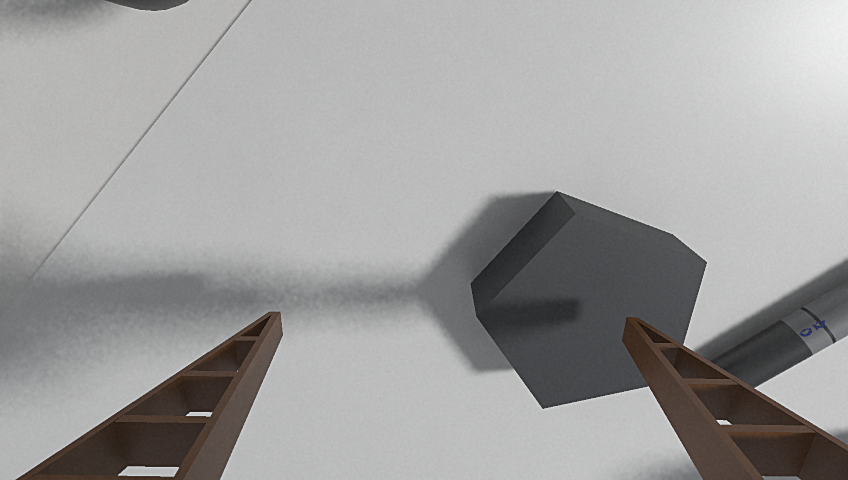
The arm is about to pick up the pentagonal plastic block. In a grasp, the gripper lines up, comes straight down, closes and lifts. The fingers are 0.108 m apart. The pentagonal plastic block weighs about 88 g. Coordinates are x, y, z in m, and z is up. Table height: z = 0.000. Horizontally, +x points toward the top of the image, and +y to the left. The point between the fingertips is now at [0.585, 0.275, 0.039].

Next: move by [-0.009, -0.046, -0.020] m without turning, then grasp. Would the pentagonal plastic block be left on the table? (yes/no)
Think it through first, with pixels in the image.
Open fingertips: [427, 314] and [728, 319]
Their height above the table: 0.019 m
Way in: clear.
The fingers overlap it by 0.006 m from their tips.
Width at the pads: 0.073 m
Once gripped, the pads press on it head-on.
Weight: about 88 g
Center of mass: [583, 303], 0.003 m horizontally from the middle of where it's gripped
The pads can hold that.
Answer: no

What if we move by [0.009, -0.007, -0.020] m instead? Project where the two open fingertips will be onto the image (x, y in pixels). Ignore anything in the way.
[314, 271] and [626, 276]

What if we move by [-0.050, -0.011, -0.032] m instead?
[343, 386] and [604, 390]

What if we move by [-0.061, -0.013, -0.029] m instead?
[348, 411] and [608, 415]
